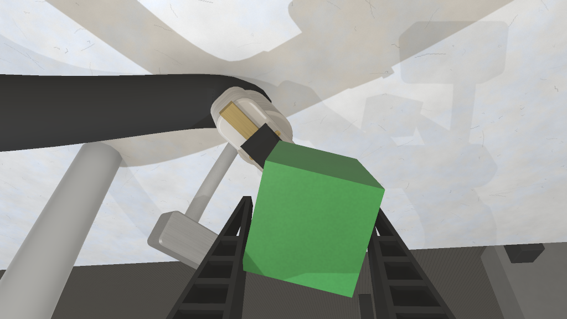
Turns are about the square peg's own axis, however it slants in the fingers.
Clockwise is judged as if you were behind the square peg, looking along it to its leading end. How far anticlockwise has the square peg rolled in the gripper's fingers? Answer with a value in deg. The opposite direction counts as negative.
-15
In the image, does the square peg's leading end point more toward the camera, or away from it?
Away
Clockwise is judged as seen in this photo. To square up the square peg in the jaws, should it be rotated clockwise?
No
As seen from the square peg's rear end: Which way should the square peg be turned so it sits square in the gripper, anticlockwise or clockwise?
Anticlockwise
